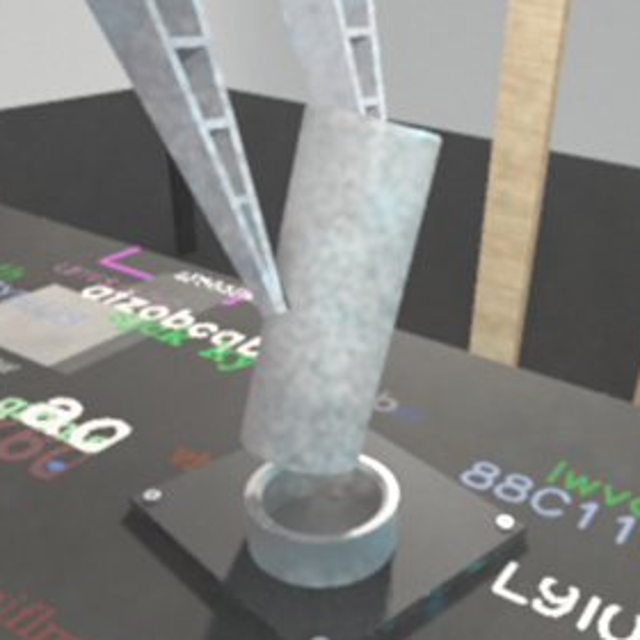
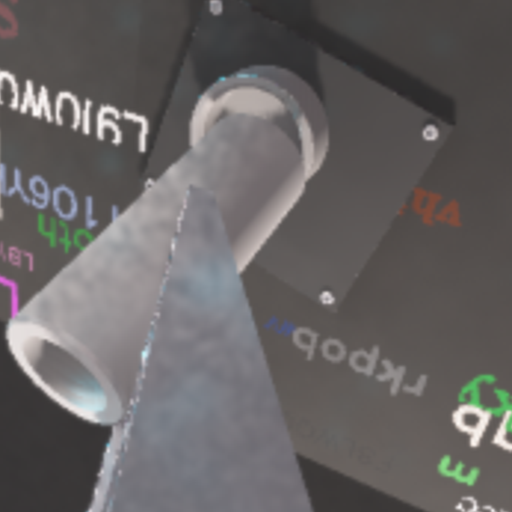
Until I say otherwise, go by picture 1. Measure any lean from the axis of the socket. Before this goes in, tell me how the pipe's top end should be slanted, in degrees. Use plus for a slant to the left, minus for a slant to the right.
+12.5°
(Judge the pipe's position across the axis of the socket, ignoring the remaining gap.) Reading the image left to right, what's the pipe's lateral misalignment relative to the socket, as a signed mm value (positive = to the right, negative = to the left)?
-7 mm
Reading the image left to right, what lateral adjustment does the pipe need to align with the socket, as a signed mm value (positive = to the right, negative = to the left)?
+7 mm
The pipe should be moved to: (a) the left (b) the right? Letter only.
b
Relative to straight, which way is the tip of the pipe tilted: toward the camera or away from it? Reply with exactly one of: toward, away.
toward
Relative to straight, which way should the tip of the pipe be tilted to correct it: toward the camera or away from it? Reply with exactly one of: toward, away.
away
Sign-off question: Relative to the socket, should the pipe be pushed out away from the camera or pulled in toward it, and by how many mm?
In toward the camera, 5 mm
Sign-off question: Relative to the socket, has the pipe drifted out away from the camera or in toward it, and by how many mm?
Out away from the camera, 5 mm
